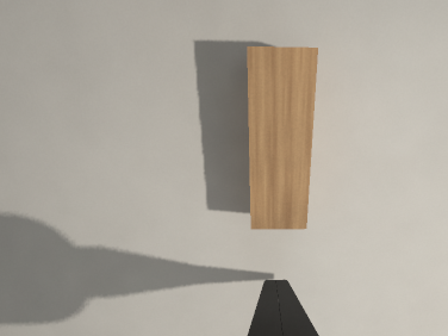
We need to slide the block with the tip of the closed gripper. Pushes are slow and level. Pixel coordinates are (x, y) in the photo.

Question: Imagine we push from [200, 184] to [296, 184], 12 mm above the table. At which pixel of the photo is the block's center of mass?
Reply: [278, 145]

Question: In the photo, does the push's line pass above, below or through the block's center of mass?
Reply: Below it

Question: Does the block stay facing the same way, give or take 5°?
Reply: No.
